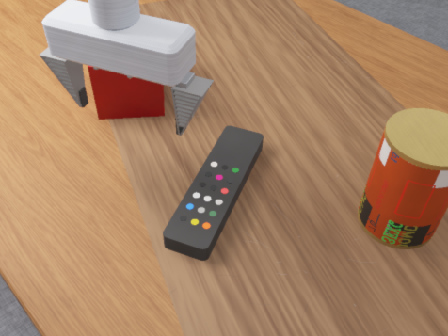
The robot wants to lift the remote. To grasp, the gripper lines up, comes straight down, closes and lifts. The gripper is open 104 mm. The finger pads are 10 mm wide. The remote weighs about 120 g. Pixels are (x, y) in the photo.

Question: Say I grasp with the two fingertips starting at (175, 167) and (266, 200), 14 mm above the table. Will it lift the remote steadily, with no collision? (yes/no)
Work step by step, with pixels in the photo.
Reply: Way in: clear.
The fingers overlap it by 5 mm from their tips.
Width at the pads: 46 mm
Once gripped, the pads press on it head-on.
Weight: about 120 g
Center of mass: (217, 186), 1 mm horizontally from the middle of where it's gripped
The pads can hold that.
Answer: yes
